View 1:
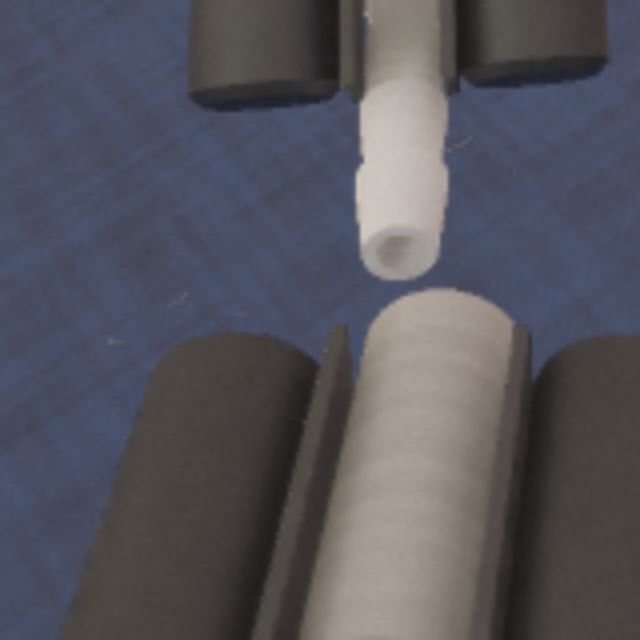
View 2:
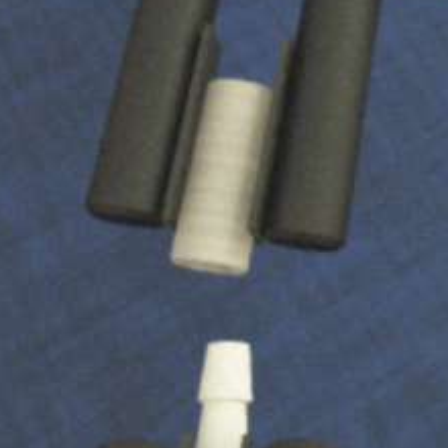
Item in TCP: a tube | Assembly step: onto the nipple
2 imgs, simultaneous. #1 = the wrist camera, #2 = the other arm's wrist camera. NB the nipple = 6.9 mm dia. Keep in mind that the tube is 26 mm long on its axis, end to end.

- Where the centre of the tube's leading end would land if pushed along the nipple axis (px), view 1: (445, 233)
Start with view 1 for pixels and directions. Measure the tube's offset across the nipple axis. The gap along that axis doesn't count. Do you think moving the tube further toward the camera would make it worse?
Yes
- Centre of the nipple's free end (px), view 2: (228, 345)
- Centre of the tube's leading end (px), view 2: (208, 267)
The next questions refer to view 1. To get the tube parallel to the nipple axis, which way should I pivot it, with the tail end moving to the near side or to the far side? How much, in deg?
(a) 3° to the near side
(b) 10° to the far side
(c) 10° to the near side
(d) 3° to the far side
d
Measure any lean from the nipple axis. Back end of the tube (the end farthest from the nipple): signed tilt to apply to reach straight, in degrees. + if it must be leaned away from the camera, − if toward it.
3°
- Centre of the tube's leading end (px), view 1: (445, 347)
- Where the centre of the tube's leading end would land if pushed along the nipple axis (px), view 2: (202, 343)
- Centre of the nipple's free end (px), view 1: (400, 252)
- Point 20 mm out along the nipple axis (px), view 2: (238, 199)
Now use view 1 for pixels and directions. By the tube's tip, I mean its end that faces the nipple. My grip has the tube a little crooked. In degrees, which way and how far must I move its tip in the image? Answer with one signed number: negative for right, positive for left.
8°
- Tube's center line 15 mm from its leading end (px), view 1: (411, 539)
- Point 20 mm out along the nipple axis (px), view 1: (394, 498)
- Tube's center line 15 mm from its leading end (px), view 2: (229, 161)
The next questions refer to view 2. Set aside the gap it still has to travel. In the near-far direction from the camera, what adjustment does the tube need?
Move it farther from the camera.
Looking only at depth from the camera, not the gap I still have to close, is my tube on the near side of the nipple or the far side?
It's on the near side.
